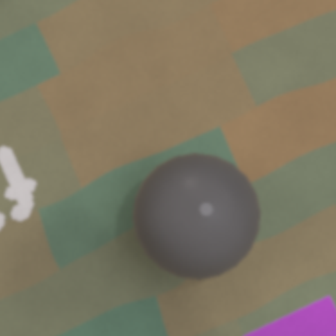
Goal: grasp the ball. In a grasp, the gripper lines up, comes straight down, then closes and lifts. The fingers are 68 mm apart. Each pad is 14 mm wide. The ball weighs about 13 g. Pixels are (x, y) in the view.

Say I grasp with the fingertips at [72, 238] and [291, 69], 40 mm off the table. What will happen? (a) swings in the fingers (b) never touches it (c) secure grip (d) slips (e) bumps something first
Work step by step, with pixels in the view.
Way in: clear.
Between the pads: nothing. They close 7 mm short of it.
Answer: b
